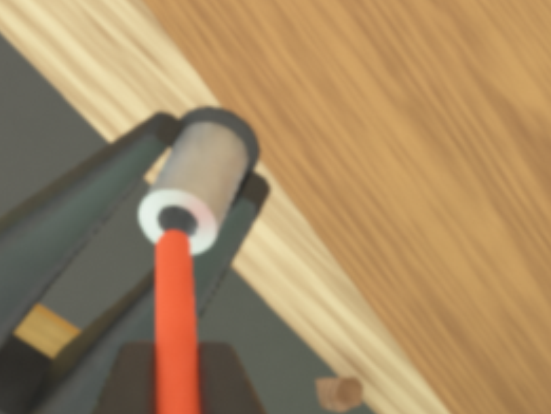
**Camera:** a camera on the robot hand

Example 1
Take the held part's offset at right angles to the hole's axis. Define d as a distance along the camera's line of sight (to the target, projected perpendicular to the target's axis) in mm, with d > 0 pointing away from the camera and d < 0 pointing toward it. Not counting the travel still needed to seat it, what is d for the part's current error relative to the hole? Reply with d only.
2
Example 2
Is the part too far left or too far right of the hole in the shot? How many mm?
Right, 1 mm
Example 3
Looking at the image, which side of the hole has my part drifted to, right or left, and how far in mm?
Right, 1 mm
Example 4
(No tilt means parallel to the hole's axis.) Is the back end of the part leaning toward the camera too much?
Yes
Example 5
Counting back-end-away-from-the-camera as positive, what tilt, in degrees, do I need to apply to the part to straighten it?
18 degrees
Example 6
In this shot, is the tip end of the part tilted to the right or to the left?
It's tilted to the left.
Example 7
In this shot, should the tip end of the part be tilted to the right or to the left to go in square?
It should be tilted to the right.
